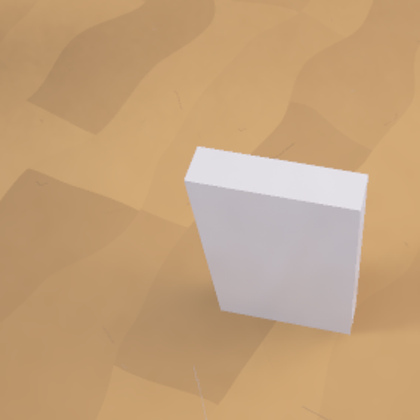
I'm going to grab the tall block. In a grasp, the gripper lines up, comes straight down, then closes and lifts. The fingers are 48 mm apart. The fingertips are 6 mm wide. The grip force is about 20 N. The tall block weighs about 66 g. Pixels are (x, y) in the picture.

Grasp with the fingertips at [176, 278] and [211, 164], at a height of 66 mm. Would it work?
Yes.
